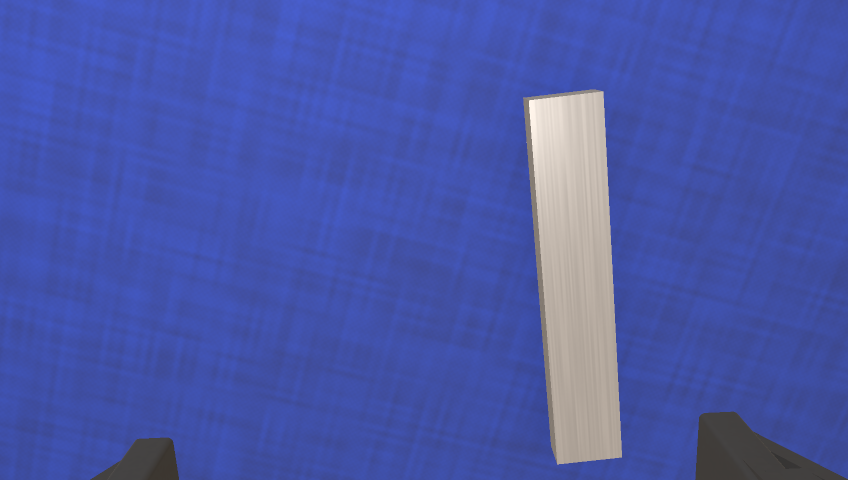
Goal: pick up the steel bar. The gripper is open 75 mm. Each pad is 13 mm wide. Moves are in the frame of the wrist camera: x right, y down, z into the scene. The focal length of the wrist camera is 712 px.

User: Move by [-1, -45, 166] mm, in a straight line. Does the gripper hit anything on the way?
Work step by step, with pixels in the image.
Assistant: Path of the gripper's tip: [437, 474] to [425, 211]
Height above the table: 167 mm to -5 mm
After 154 mm, a finger hits the steel bar at [545, 238].
Answer: Yes
